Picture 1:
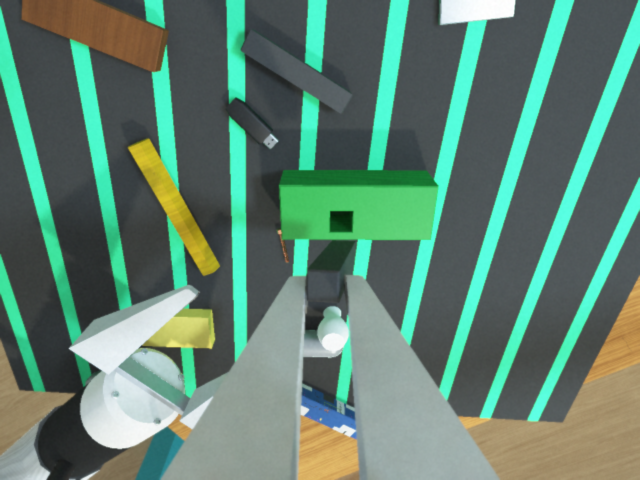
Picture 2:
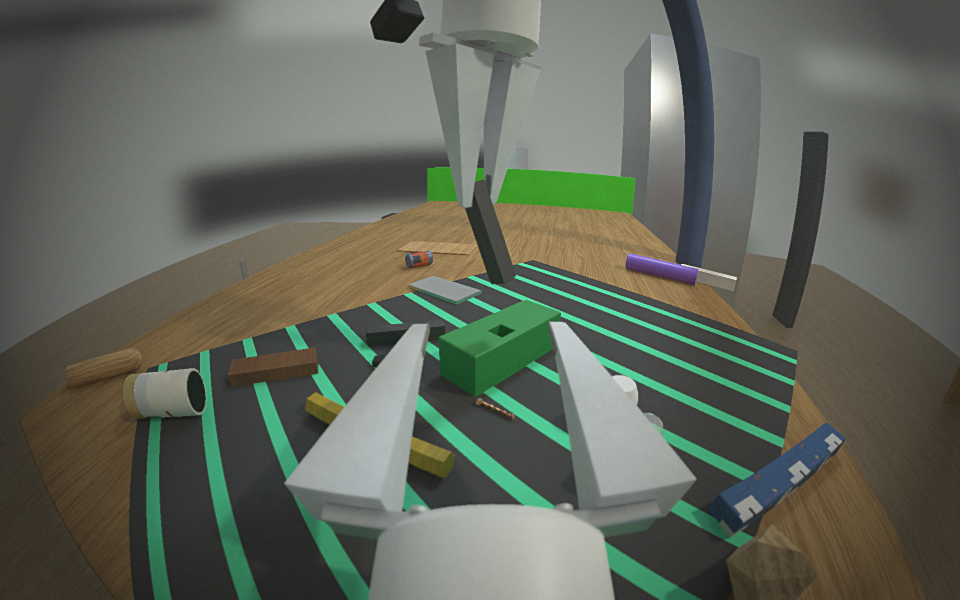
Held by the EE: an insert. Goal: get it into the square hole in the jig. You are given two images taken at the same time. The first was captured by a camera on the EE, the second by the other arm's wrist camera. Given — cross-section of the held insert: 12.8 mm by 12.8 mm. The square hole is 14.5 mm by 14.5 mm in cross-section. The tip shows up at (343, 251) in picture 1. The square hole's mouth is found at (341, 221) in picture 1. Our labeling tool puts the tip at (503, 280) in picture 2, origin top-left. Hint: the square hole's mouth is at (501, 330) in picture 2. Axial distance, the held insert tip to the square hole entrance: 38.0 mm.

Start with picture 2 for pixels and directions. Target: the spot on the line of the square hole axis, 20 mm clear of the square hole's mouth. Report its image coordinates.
(502, 304)

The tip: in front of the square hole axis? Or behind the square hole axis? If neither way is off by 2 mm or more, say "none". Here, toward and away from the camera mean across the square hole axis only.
none

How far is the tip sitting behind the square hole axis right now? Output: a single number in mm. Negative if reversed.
-0.6

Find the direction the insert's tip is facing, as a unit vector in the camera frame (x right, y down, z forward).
[0.32, 0.91, 0.27]

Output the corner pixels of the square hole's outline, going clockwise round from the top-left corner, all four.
(486, 330), (500, 323), (515, 330), (501, 337)

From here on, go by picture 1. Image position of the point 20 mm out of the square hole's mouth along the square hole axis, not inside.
(342, 235)

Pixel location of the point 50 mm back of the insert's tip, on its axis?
(329, 274)

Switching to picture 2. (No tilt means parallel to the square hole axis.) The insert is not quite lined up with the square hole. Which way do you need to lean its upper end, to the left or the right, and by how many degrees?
To the right, 19°

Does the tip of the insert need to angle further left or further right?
Further left

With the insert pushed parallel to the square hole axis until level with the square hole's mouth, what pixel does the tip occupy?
(501, 330)

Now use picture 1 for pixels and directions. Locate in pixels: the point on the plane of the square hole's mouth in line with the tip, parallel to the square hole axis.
(340, 223)

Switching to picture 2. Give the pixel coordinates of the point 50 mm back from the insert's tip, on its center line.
(480, 210)

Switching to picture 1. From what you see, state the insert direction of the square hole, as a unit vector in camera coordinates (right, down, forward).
[0.01, -0.45, 0.89]

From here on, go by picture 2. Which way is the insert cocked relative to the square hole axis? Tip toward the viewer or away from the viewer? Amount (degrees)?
toward, 4 deg

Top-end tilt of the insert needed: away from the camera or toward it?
The top end needs tilting 4° toward the camera.

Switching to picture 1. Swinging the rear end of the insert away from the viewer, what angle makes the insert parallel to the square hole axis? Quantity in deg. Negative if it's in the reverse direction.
18
